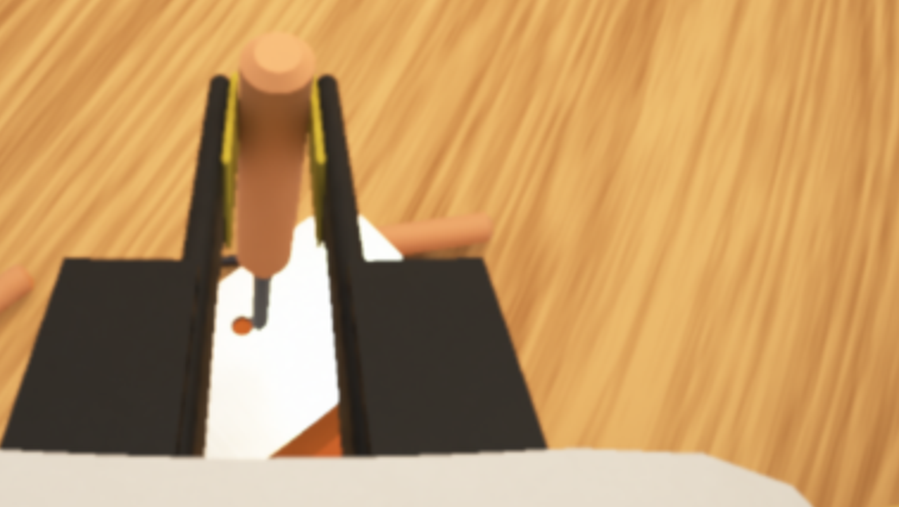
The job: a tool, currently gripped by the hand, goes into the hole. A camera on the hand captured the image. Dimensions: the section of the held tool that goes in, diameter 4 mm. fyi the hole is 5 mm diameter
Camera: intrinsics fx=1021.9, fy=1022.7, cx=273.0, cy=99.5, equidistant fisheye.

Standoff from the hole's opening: 10.3 mm
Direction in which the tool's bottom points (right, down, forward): [-0.04, 0.57, 0.82]

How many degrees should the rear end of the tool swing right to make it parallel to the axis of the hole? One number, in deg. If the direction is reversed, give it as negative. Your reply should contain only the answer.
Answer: -1
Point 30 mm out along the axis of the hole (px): [239, 270]
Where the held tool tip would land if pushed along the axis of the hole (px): [259, 348]

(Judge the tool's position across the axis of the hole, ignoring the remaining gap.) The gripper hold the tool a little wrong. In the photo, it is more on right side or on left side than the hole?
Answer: Right side

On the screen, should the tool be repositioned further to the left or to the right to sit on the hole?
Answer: It should be repositioned further to the left.
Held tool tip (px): [259, 331]
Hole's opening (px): [242, 325]
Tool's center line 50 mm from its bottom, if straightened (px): [258, 224]

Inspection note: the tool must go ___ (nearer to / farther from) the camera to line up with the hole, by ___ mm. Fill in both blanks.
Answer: Farther from, 5.7 mm

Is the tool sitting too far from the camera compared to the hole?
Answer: No
